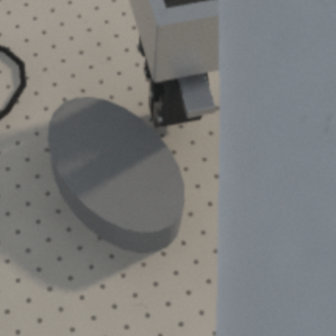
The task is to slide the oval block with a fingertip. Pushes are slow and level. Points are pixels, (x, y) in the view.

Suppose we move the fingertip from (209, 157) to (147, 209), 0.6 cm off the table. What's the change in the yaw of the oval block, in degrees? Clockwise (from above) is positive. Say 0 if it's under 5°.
30
